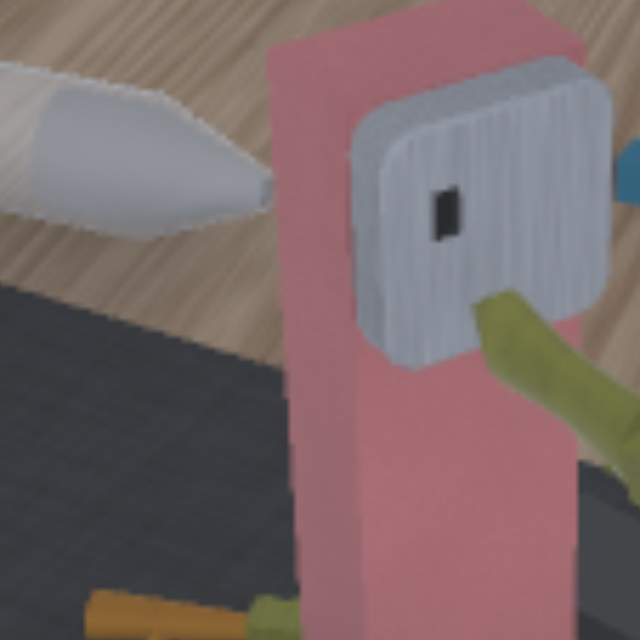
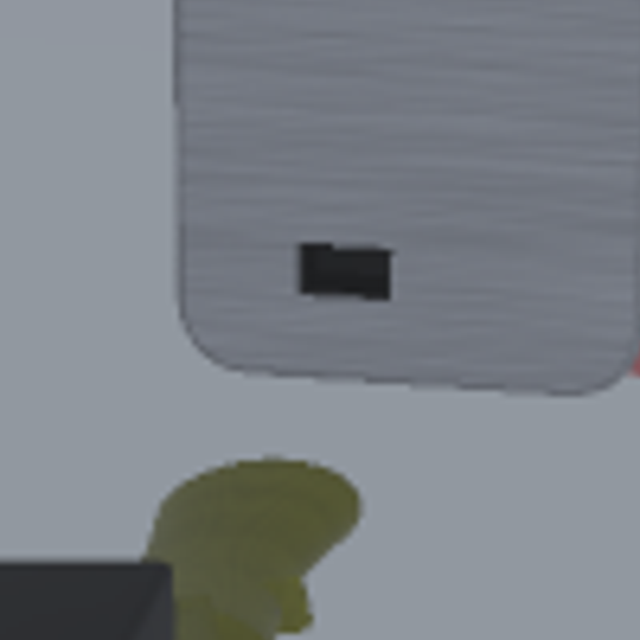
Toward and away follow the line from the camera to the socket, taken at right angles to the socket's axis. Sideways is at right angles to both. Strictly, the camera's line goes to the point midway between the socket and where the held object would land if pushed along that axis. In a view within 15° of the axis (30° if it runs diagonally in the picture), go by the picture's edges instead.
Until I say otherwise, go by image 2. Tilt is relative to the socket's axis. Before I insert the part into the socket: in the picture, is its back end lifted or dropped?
Lifted
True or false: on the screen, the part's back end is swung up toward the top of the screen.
True
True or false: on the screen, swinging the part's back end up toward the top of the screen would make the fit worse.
True
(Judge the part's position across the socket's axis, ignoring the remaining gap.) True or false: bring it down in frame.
False
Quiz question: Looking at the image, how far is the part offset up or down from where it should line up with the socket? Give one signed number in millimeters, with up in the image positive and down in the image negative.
-8.0 mm
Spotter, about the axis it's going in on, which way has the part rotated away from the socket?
Counterclockwise
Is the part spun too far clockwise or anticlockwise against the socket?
anticlockwise
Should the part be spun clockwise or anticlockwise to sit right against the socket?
clockwise
